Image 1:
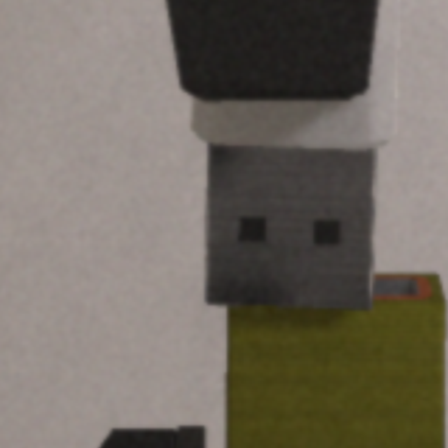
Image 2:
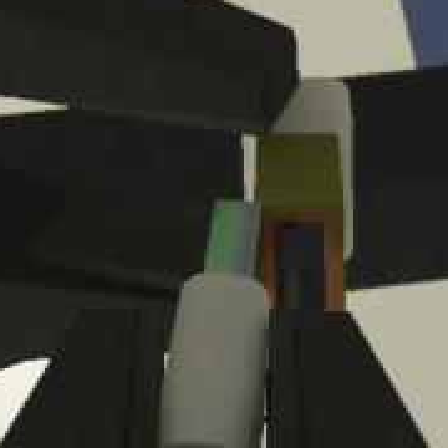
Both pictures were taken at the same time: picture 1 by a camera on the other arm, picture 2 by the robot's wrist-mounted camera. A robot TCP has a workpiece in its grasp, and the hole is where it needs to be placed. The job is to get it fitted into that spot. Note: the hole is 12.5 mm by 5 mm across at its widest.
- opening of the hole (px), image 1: [336, 287]
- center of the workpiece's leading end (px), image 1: [290, 299]
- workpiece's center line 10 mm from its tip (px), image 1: [293, 163]
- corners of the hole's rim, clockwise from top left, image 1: [256, 278], [416, 279], [420, 296], [252, 296]
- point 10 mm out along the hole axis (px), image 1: [337, 157]
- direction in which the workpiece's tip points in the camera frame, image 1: [-0.03, 1.00, 0.07]
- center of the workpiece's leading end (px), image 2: [237, 251]
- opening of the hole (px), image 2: [300, 275]
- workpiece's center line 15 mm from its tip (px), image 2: [221, 362]
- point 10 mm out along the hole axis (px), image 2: [301, 346]
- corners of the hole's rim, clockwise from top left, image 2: [273, 221], [325, 221], [326, 328], [276, 328]
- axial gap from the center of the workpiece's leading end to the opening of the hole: 0.8 mm
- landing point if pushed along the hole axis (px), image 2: [238, 247]
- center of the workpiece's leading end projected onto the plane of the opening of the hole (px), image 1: [290, 309]

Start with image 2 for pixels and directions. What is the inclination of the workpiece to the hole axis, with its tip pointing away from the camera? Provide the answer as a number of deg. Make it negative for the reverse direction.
-1

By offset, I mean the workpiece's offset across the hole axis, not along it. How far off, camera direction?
3.1 mm too close to the camera.

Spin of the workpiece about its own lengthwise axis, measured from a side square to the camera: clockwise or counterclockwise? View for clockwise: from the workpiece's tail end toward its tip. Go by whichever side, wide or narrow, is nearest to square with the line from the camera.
counterclockwise
